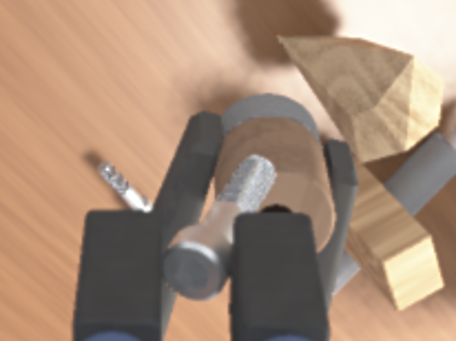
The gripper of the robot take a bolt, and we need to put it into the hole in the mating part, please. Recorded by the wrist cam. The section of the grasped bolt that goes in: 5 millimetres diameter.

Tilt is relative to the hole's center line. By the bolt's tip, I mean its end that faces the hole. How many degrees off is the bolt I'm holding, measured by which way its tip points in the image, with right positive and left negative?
19°

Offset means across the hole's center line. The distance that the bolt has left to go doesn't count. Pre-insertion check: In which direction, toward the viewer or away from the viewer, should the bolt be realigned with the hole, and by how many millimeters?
Away from the viewer, 12.2 mm

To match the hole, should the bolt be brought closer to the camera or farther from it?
Farther

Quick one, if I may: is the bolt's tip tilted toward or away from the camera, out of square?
Away
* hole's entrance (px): [275, 221]
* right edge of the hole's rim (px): [295, 219]
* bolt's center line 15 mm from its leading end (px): [221, 227]
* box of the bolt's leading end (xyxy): [239, 155, 275, 189]
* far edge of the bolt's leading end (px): [258, 189]
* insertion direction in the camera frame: [0.03, -0.54, 0.84]
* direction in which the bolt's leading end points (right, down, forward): [0.36, -0.49, 0.80]

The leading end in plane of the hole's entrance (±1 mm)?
no
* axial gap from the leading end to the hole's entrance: 7.3 mm
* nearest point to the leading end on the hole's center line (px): [279, 250]
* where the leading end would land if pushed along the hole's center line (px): [254, 145]
